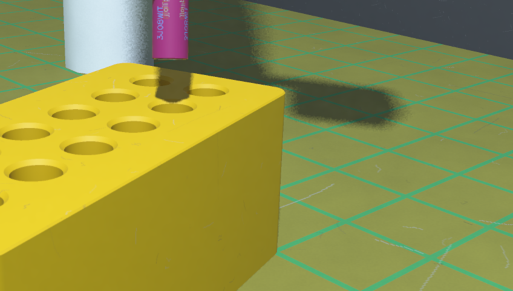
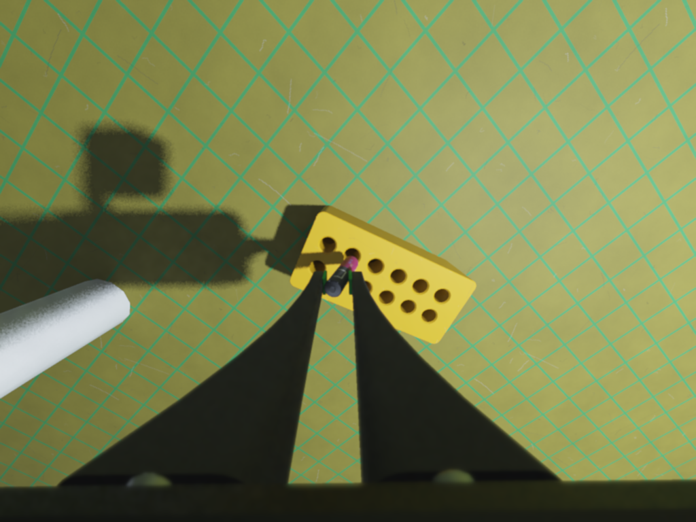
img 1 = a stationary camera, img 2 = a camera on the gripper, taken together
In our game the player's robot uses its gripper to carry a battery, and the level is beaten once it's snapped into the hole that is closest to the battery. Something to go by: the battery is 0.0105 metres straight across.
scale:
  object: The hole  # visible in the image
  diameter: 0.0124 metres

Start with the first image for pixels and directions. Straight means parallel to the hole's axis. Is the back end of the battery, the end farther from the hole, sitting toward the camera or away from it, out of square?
Away from it

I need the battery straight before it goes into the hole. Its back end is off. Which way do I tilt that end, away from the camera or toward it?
Toward the camera.

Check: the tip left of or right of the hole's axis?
left

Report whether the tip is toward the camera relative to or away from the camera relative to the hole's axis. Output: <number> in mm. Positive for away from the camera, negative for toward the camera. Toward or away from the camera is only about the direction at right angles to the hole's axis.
+1

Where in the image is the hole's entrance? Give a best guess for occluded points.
(172, 105)

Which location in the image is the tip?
(170, 59)

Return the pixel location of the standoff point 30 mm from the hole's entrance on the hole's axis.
(173, 4)

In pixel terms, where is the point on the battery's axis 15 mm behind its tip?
(170, 7)

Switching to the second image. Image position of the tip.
(351, 262)

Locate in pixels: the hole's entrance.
(351, 256)

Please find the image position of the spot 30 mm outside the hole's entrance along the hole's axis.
(352, 269)

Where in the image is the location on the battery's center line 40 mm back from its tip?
(334, 286)

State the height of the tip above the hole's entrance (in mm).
14 mm

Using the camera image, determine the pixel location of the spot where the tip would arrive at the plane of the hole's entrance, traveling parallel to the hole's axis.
(350, 257)

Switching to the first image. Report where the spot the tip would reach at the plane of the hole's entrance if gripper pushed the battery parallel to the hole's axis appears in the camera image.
(169, 105)

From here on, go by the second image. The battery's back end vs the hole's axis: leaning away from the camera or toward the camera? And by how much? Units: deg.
away, 1°
